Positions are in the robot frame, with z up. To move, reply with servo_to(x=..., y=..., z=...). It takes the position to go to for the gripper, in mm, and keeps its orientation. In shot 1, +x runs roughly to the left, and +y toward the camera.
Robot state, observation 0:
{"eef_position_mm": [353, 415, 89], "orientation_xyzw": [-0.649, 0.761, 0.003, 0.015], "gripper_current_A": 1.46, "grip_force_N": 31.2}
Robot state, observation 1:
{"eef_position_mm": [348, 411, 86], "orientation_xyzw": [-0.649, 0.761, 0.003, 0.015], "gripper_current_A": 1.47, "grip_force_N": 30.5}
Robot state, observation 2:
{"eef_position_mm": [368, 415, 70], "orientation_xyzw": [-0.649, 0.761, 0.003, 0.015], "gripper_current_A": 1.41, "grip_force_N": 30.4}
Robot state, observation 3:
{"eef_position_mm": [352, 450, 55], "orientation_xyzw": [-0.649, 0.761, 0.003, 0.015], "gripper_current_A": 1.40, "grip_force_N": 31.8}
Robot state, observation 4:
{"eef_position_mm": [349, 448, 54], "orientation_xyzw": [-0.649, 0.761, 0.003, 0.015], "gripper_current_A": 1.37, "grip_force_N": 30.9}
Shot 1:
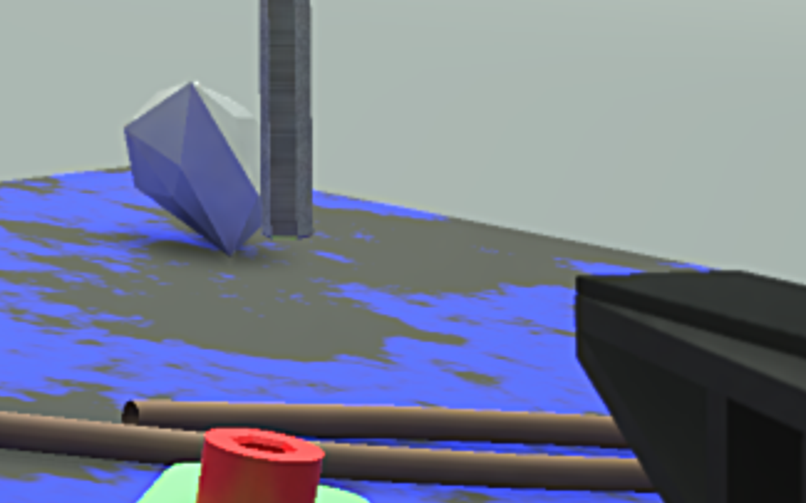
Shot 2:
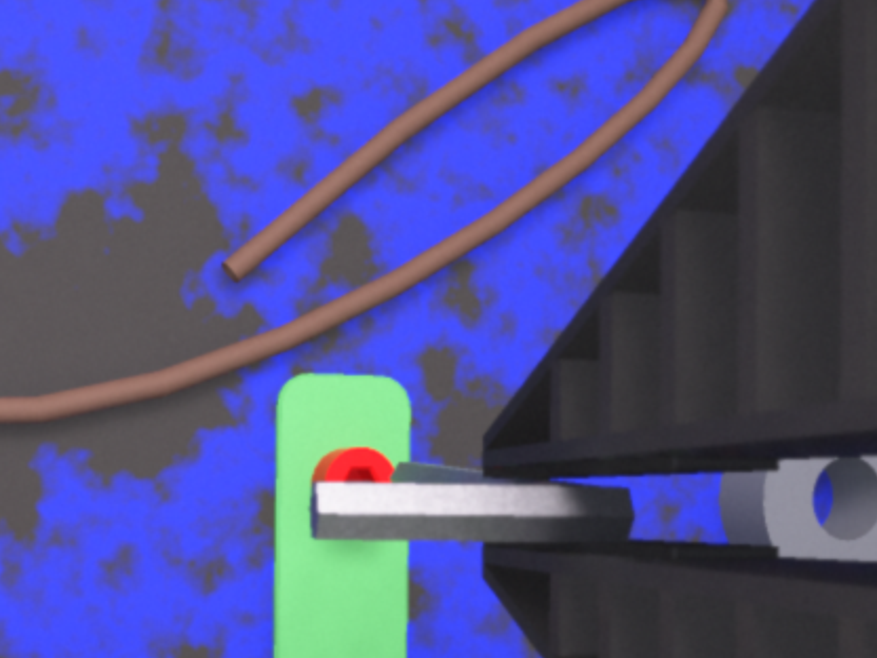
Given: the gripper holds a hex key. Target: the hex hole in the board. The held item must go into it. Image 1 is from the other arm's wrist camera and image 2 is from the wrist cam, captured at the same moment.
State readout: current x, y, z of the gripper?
[349, 448, 54]
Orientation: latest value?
[-0.649, 0.761, 0.003, 0.015]
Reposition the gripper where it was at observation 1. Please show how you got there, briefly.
Now at [349, 448, 54]
Move by [-1, -37, 32]
x: 349 - 1 = 348
y: 448 - 37 = 411
z: 54 + 32 = 86
So: servo_to(x=348, y=411, z=86)
